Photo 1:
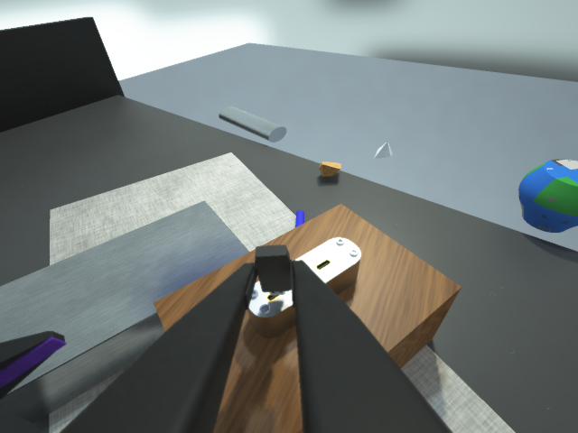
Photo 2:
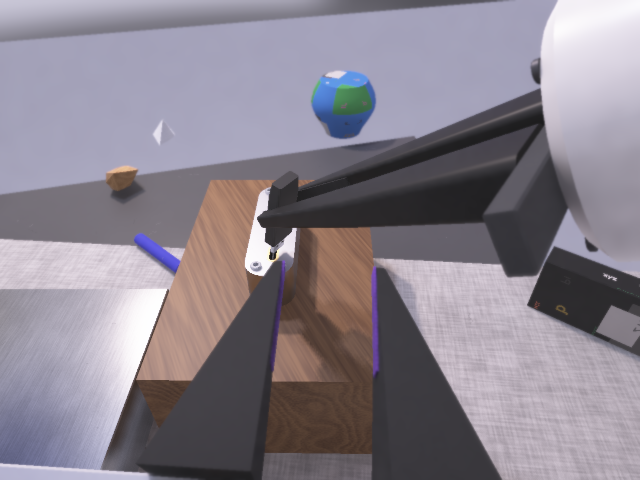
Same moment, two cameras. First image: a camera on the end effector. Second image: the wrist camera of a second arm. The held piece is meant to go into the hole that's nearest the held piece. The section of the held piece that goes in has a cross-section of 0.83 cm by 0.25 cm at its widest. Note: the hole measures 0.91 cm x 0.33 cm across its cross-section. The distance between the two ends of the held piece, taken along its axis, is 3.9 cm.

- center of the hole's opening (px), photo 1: [275, 294]
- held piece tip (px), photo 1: [277, 292]
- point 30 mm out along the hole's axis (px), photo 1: [270, 254]
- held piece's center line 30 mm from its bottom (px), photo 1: [272, 262]
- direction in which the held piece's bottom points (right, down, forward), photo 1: [0.04, 0.61, 0.79]
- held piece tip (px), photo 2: [277, 247]
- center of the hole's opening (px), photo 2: [273, 253]
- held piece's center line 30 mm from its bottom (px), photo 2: [283, 197]
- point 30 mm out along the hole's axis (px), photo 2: [267, 199]
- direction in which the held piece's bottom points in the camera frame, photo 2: [-0.15, 0.69, 0.71]
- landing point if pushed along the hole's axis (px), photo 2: [277, 253]
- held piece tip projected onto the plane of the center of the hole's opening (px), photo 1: [278, 297]
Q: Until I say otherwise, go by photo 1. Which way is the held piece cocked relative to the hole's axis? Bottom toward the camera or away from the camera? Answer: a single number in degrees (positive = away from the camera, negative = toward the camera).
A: +11
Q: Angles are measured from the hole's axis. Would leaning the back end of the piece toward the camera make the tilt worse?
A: Yes
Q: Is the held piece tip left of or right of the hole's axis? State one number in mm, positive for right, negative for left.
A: +1.1
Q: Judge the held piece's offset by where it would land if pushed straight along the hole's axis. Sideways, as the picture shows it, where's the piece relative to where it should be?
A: Too far right
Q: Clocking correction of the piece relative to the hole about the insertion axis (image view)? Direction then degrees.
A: CCW 34 deg
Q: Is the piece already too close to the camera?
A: Yes
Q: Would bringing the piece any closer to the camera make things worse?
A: Yes
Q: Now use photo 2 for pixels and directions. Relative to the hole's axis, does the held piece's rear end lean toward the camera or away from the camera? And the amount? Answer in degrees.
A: toward, 7 deg
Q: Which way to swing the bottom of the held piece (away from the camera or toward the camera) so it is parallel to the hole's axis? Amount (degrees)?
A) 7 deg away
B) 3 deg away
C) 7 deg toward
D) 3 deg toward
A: C
